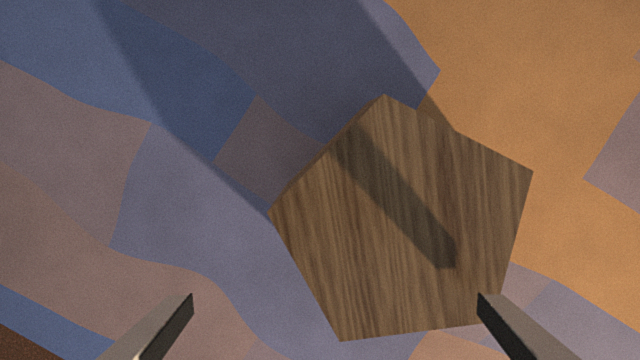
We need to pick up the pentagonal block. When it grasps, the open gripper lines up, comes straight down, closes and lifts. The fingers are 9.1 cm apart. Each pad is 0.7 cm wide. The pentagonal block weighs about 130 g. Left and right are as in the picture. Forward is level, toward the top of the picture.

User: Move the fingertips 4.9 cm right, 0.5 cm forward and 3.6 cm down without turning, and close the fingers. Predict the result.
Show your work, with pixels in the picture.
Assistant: Open fingertips: [340, 248] and [559, 247]
Their height above the table: 1.4 cm
Way in: a finger hits the pentagonal block at [342, 291].
Answer: A finger hits the pentagonal block on the way in.

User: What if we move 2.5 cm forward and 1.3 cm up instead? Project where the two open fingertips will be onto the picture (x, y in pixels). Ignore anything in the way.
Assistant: [167, 245] and [507, 243]

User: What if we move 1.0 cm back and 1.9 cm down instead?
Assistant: [214, 300] and [453, 300]

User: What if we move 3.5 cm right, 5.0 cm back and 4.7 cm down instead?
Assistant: [309, 345] and [498, 346]

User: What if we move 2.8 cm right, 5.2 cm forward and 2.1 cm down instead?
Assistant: [285, 139] and [545, 135]

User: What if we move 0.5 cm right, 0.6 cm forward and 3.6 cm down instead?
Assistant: [238, 245] and [454, 243]
